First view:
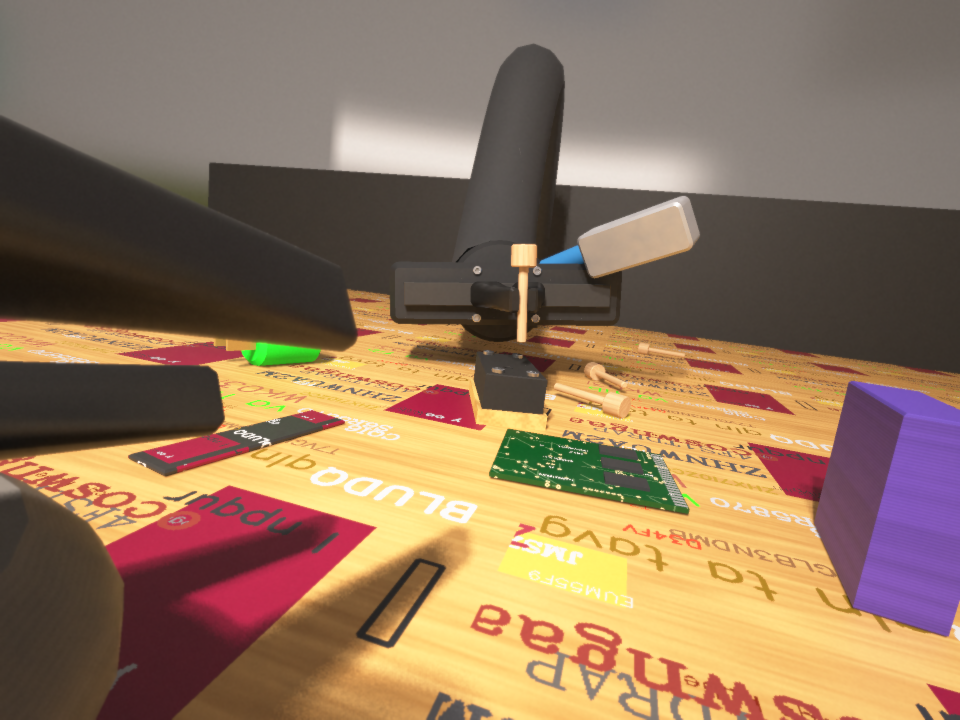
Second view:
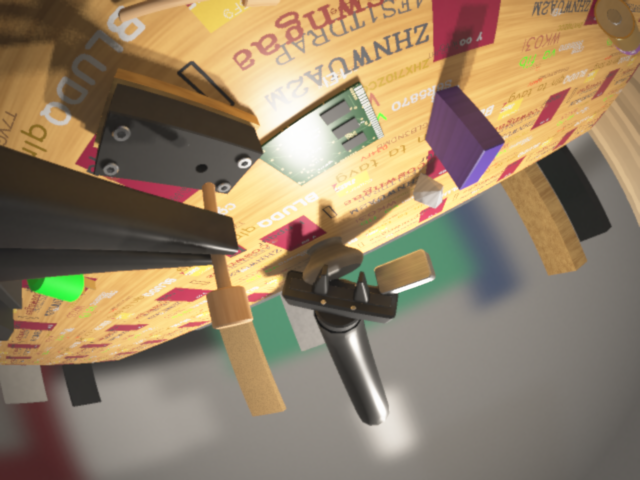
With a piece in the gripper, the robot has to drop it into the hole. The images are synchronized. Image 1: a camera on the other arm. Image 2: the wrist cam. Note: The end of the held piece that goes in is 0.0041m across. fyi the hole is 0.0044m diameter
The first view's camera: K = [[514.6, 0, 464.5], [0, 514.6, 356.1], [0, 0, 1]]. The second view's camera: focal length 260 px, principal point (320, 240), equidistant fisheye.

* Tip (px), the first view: (521, 342)
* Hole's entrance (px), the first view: (508, 367)
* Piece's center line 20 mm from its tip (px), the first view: (522, 297)
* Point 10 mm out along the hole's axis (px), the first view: (511, 345)
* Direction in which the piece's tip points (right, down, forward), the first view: [-0.01, 0.99, 0.16]
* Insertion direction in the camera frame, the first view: [-0.11, 0.98, 0.17]
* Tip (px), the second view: (208, 185)
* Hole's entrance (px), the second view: (201, 168)
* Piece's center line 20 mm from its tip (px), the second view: (216, 245)
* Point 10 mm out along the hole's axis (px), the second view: (205, 190)
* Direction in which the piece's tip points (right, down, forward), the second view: [-0.28, -0.92, 0.27]
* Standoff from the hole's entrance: 11 mm
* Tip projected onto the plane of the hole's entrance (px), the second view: (203, 158)
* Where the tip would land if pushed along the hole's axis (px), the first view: (518, 367)
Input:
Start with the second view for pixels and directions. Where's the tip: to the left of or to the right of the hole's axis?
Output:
Right
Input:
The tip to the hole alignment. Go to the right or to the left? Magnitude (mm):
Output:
1 mm left
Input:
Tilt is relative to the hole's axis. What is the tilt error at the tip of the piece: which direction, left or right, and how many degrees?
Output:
Right, 4.1°
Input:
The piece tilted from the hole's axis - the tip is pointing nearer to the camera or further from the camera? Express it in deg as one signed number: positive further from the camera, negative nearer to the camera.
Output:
-4.3
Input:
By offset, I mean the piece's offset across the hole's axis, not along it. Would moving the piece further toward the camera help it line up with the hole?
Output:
No
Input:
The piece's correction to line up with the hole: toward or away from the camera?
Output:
Away
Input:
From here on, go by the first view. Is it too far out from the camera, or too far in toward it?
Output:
Too far out from the camera, 2 mm.
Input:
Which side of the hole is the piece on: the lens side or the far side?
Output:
the far side
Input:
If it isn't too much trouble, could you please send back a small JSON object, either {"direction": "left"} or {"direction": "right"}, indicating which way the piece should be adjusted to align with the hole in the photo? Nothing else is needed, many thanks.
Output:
{"direction": "left"}
